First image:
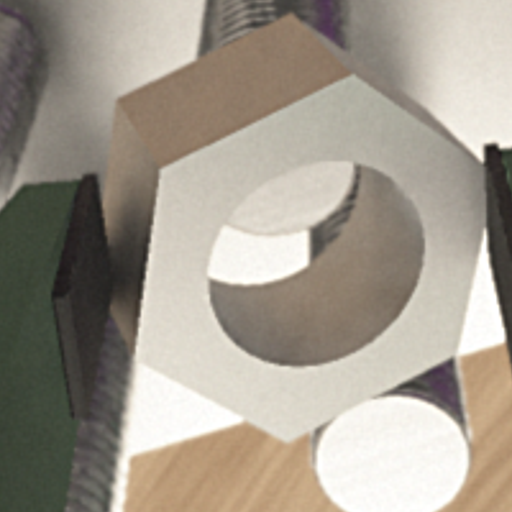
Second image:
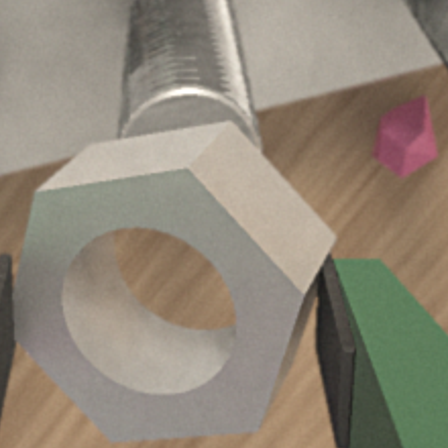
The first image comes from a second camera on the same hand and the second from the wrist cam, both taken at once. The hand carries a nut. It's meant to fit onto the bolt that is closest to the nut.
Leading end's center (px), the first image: (261, 190)
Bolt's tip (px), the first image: (271, 161)
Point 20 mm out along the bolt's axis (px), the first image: (268, 247)
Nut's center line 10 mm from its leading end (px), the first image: (293, 233)
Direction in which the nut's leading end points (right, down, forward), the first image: [-0.32, -0.39, 0.87]
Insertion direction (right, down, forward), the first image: [0.00, -0.42, 0.91]
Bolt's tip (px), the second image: (189, 158)
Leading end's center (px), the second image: (193, 254)
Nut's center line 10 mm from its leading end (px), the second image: (167, 287)
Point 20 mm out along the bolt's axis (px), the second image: (191, 217)
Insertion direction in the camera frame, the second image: [0.00, -0.42, 0.91]
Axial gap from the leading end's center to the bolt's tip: 19 mm
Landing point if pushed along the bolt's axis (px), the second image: (190, 197)
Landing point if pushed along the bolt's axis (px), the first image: (264, 115)
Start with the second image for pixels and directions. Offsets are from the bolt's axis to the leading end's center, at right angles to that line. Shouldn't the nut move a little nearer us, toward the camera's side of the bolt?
Yes
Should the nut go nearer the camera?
Yes
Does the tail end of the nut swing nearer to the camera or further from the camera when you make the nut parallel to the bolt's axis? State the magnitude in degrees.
Further, 2 deg
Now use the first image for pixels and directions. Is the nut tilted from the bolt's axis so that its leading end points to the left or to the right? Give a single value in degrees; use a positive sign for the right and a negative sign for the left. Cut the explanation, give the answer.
-19
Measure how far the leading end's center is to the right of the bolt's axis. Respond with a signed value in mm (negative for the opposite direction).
-1
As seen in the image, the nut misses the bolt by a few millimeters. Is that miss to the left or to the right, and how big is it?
To the left, 1 mm
